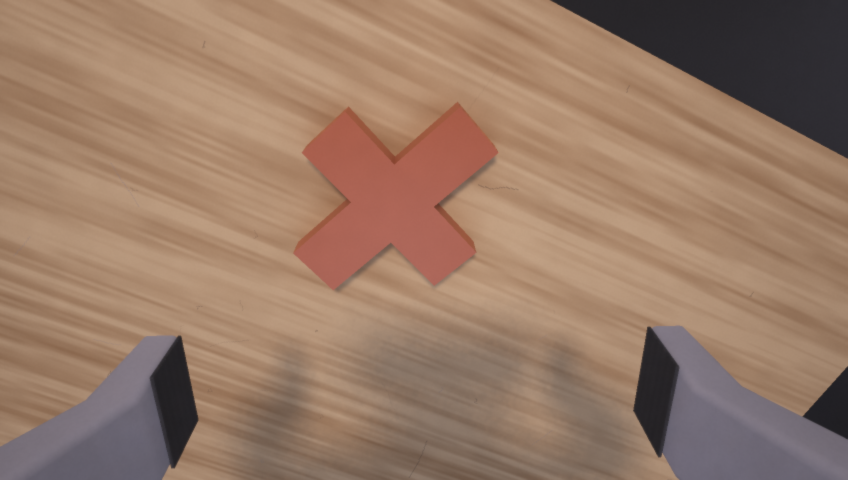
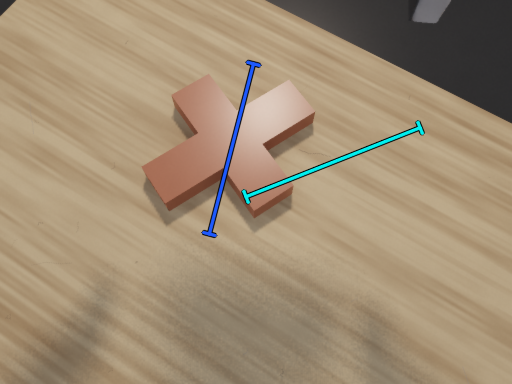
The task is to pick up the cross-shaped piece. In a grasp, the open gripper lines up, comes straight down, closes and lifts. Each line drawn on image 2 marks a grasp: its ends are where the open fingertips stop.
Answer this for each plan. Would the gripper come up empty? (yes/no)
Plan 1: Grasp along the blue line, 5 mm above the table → no
